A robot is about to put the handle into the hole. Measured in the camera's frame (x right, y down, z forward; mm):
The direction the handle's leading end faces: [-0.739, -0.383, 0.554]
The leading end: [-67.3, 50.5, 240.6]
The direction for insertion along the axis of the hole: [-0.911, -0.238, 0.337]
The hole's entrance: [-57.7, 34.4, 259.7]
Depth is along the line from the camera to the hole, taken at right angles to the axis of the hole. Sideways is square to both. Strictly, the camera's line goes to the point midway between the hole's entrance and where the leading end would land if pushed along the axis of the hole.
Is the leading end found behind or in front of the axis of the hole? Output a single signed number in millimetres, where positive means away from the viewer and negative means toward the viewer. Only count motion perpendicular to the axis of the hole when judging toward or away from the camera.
-14.6
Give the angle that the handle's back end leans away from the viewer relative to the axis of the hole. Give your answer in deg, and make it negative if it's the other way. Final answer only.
-12
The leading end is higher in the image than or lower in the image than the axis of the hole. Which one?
lower
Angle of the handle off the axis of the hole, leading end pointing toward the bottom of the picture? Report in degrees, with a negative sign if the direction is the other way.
-14
